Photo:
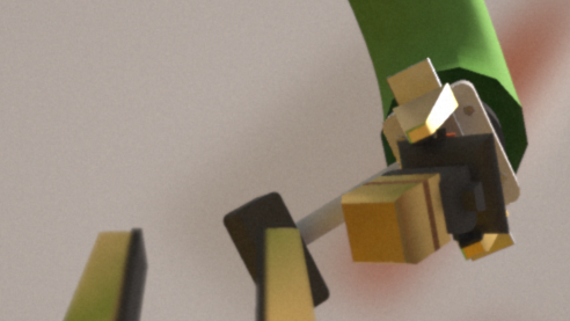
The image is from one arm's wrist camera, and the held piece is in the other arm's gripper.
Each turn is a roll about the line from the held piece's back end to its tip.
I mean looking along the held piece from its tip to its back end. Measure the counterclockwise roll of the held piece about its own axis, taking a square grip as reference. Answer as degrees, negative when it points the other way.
-15
